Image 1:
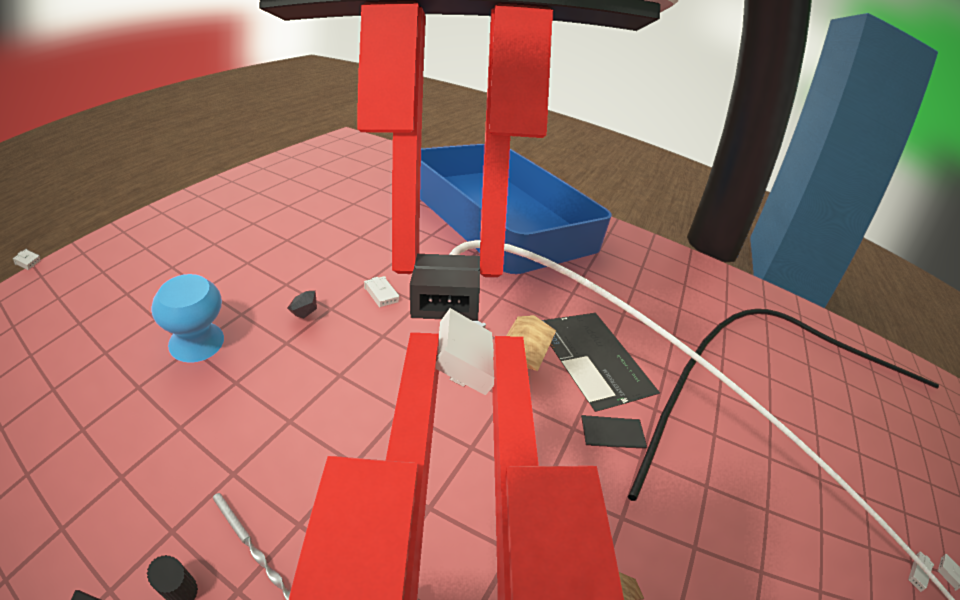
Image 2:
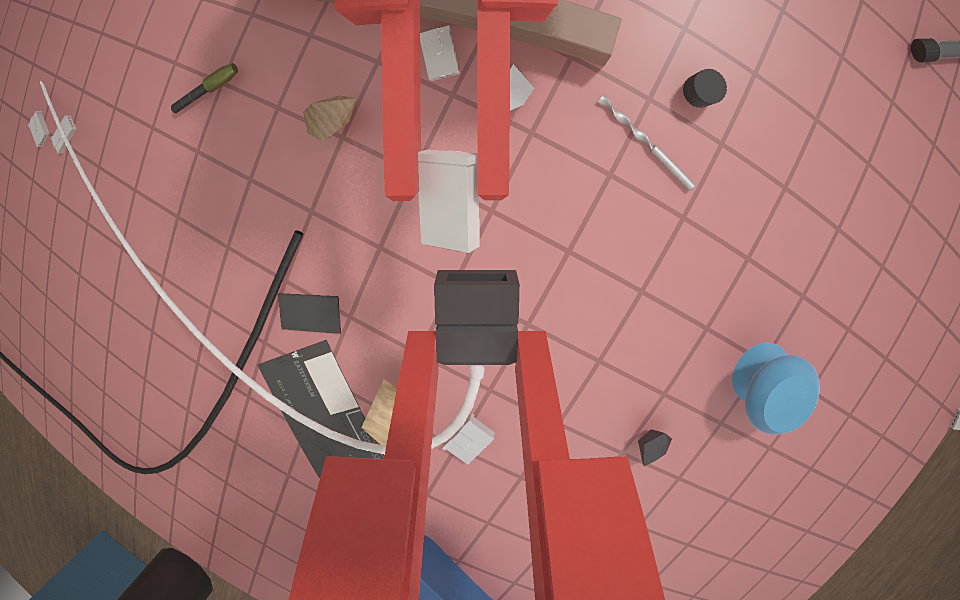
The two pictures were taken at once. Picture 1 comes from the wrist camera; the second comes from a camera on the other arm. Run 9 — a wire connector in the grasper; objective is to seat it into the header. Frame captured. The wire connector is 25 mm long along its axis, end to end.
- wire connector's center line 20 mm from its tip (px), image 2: (447, 171)

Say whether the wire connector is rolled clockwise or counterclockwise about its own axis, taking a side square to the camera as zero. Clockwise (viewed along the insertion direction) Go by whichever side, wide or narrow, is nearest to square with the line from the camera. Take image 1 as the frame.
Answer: clockwise
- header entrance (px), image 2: (476, 277)
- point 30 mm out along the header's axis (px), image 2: (476, 162)

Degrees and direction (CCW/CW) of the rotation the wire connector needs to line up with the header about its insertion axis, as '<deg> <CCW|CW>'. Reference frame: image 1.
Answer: 32 CCW

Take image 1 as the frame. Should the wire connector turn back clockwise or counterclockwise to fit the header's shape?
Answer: counterclockwise

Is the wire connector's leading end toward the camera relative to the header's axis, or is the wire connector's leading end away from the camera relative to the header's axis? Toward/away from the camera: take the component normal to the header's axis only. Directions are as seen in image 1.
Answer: away

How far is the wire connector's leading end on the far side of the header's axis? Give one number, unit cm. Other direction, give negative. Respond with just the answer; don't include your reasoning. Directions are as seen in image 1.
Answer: 0.29
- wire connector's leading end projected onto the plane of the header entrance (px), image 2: (450, 273)
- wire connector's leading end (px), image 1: (466, 326)

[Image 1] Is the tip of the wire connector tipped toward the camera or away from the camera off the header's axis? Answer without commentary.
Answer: away

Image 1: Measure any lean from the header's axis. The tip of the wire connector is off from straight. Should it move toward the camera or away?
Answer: toward
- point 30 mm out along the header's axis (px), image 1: (437, 364)

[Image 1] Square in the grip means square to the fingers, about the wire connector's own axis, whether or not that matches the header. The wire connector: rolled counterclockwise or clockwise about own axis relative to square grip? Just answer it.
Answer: clockwise
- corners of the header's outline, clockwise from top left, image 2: (447, 273), (505, 273), (507, 280), (446, 280)
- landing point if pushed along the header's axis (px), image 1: (466, 312)
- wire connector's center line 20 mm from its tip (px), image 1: (465, 363)
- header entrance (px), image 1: (444, 303)
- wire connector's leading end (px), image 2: (450, 246)
